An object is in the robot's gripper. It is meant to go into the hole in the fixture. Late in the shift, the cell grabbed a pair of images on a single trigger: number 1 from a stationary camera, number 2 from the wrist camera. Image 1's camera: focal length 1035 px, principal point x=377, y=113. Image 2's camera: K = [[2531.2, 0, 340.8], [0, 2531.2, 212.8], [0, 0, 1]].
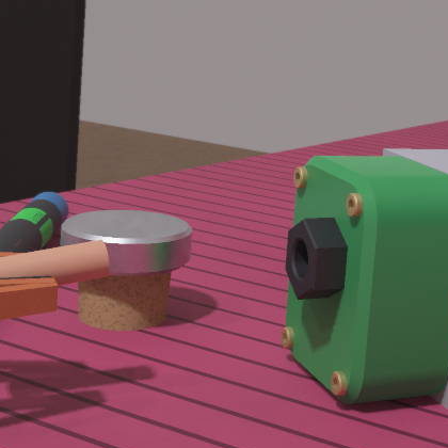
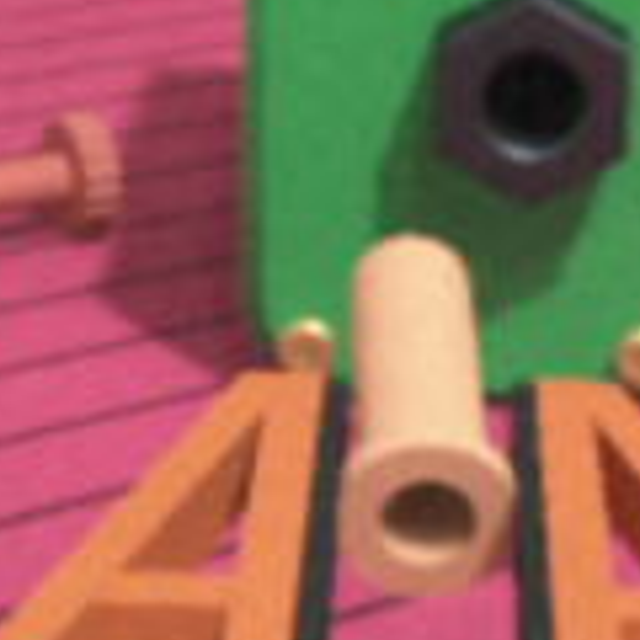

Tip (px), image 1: x=103, y=258
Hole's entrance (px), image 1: x=299, y=259
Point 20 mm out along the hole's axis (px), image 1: x=205, y=263
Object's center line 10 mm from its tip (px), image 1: x=51, y=267
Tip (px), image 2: x=409, y=289
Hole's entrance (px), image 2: x=532, y=104
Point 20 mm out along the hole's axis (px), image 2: x=540, y=190
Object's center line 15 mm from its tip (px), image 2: x=419, y=417
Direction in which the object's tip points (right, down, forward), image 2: [-0.01, -0.46, 0.89]
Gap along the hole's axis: 37.9 mm
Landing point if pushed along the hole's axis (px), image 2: x=418, y=109
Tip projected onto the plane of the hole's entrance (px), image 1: x=283, y=251

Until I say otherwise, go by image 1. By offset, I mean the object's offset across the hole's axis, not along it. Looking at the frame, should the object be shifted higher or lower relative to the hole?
Lower

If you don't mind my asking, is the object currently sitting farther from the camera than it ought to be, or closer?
farther

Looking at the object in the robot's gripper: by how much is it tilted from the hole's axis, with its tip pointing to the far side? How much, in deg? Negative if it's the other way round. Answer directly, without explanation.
+1

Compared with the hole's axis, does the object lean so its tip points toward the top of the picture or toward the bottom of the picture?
Up

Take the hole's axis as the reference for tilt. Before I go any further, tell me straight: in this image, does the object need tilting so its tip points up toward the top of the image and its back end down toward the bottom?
No

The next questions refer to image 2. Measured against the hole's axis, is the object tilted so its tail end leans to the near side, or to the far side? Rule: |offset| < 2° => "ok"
Far side

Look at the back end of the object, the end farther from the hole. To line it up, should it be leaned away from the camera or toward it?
Toward it

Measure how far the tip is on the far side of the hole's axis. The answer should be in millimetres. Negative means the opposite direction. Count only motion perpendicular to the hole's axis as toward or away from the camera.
+0.2

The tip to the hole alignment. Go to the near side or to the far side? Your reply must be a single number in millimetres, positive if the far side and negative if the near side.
-0.2
